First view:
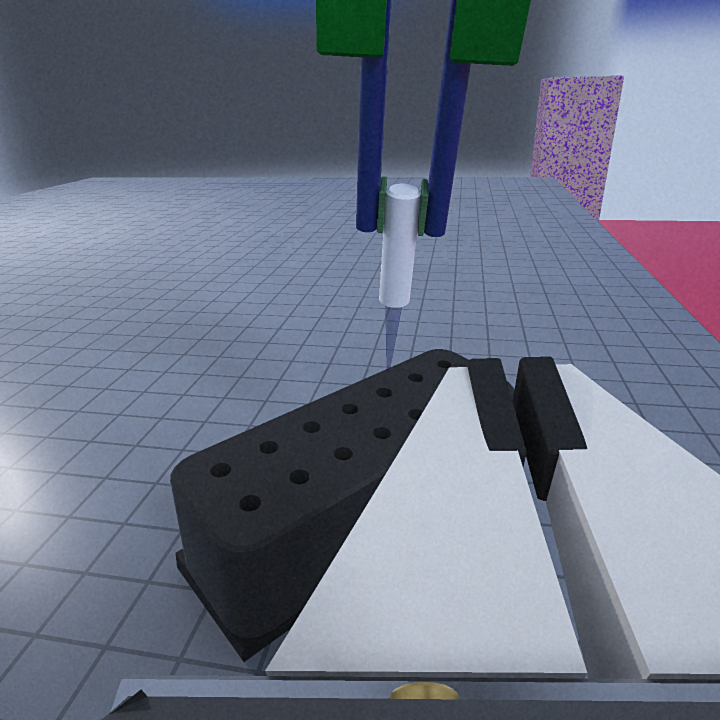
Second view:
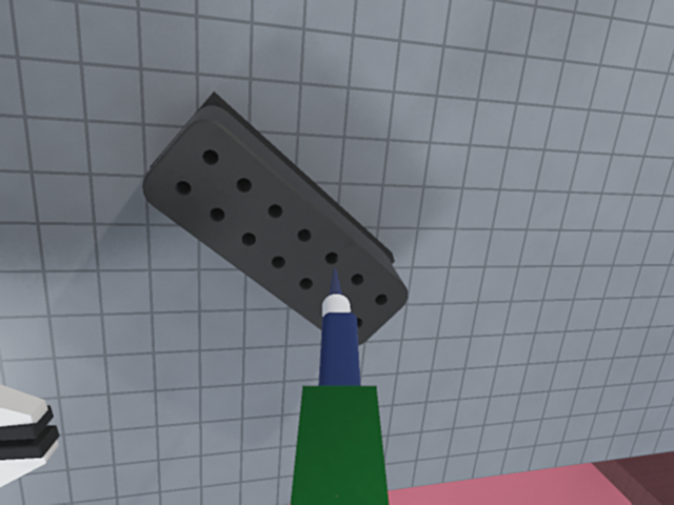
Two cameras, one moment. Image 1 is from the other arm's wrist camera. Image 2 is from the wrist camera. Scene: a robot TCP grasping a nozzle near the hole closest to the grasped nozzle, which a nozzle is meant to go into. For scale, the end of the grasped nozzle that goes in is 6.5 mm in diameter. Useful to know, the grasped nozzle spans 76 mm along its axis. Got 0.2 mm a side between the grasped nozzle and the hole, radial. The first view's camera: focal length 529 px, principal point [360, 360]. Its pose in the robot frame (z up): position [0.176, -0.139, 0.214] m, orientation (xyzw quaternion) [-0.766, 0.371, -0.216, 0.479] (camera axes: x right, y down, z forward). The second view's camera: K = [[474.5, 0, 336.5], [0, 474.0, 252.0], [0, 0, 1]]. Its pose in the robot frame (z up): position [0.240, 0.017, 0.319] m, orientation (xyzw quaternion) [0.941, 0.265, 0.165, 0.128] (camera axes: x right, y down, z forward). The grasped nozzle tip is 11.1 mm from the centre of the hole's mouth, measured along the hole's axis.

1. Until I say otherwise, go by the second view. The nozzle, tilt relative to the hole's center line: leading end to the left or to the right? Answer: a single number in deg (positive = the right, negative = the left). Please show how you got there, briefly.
Leading end at [334, 269]
30 mm back along its center line: [335, 300]
If it were straight, that would be at [346, 300]
The difference has a component of 9.7 px to the left
At about 2.36 px/mm, that's 9.7 / 2.36 = 4.1 mm
Its back end leans asin(4.1 / 30) = 8° that way, so its leading end points to the right
Answer: 8

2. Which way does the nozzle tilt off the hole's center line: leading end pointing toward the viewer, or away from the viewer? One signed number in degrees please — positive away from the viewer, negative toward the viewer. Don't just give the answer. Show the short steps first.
Leading end at [334, 269]
30 mm back along its center line: [335, 300]
If it were straight, that would be at [346, 300]
The difference has a component of 3.0 px toward the viewer
At about 2.01 px/mm, that's 3.0 / 2.01 = 1.5 mm
Its back end leans asin(1.5 / 30) = 3° that way, so its leading end points away from the viewer
Answer: 3
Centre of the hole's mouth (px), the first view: [384, 392]
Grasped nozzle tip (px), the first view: [388, 370]
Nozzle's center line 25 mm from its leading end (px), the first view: [392, 320]
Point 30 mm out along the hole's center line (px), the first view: [389, 329]
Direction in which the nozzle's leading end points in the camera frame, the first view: [-0.03, 0.77, 0.64]
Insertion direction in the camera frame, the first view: [-0.05, 0.85, 0.52]
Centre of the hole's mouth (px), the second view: [331, 258]
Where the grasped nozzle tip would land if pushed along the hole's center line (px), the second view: [331, 259]
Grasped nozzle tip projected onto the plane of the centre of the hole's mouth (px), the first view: [386, 393]

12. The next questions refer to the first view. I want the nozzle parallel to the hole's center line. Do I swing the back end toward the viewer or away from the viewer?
Away

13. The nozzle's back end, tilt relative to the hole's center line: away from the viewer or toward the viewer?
Toward

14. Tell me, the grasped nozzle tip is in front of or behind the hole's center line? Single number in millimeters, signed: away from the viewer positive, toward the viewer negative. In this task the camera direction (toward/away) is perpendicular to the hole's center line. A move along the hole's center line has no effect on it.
-0.3
